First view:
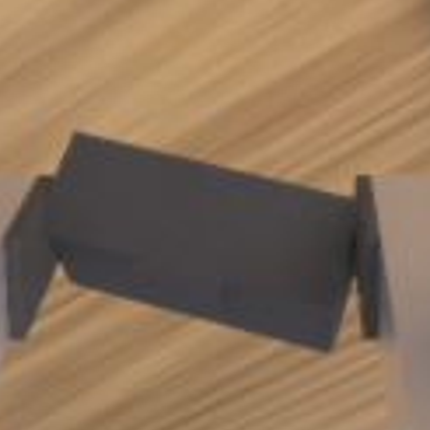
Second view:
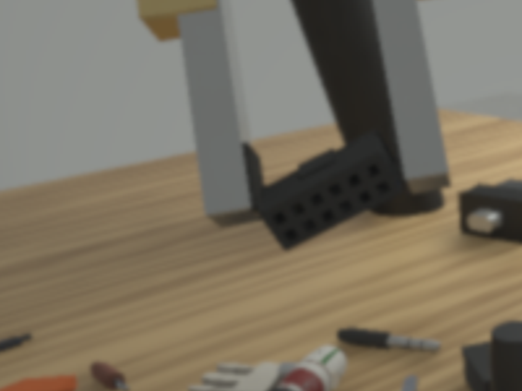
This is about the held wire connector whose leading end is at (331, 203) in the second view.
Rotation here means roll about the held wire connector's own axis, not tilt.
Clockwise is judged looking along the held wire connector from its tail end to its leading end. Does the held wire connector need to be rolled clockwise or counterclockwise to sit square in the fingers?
Counterclockwise
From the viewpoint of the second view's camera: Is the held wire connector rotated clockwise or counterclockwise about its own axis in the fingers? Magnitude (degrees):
Counterclockwise, 17°
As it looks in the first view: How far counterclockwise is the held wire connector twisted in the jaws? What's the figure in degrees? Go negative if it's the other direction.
-17
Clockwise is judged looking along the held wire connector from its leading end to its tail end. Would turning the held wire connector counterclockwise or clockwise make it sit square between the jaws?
Clockwise
